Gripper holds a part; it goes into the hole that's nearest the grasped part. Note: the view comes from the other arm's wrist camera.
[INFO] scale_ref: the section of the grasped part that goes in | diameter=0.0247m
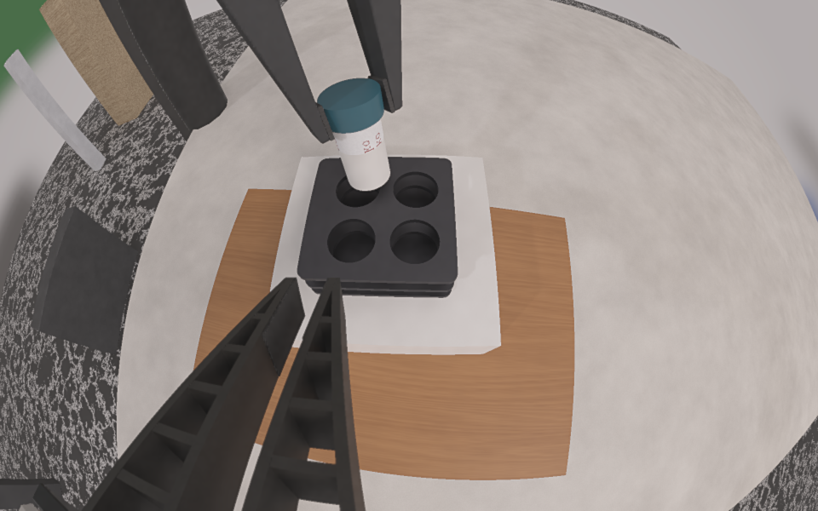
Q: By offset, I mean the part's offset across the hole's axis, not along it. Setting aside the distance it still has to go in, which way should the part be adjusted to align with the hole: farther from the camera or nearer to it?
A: Nearer
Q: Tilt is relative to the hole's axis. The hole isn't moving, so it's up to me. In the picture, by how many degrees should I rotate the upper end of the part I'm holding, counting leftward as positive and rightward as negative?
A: -2.9°
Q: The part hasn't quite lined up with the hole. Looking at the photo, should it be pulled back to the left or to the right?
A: It should be pulled back to the left.
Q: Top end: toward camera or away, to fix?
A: toward
